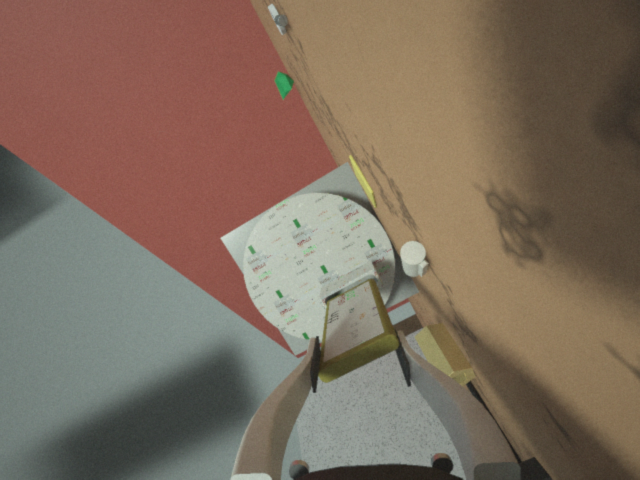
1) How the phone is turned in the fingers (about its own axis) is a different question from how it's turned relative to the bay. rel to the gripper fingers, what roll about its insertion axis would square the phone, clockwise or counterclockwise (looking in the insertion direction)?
clockwise
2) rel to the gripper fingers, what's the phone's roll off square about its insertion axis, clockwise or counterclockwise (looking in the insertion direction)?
counterclockwise
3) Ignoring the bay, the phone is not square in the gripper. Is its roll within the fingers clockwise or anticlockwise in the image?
Anticlockwise
